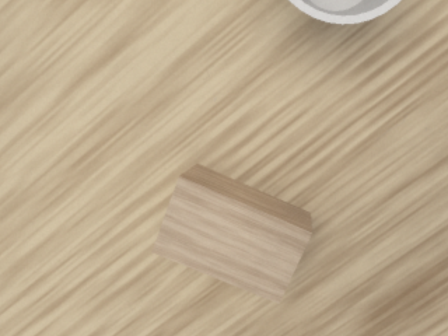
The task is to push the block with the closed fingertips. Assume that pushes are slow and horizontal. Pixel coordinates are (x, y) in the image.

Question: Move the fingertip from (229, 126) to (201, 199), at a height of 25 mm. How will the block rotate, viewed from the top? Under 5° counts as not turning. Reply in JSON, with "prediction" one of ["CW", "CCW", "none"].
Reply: {"prediction": "CCW"}
